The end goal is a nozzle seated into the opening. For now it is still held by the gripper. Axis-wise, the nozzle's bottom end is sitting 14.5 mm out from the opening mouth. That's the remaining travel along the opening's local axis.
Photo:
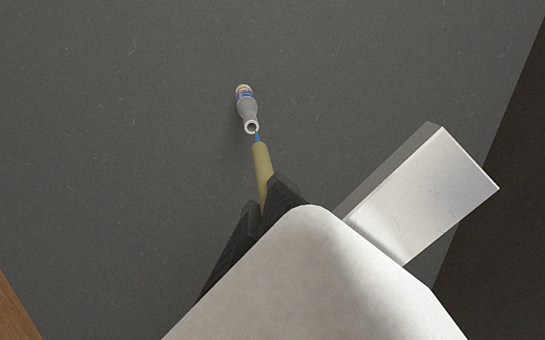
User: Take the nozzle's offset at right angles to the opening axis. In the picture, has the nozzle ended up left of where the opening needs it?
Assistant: No
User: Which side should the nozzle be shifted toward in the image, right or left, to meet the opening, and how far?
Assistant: Left, 2 mm
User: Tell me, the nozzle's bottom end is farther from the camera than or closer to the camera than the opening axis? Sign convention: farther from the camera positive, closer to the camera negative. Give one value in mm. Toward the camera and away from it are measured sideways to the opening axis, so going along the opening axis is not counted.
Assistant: -1
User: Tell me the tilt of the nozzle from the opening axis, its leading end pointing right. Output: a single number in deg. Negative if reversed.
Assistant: 1
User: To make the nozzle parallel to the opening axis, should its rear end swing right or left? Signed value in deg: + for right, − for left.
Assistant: 1
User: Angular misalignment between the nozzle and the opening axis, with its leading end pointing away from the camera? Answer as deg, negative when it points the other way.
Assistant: -4
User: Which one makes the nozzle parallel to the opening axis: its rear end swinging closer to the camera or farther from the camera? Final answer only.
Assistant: Closer
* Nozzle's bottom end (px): (255, 130)
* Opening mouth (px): (251, 127)
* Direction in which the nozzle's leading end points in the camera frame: [-0.14, -0.51, 0.85]
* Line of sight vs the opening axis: 18°
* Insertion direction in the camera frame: [-0.14, -0.45, 0.88]
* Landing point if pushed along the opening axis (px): (254, 125)
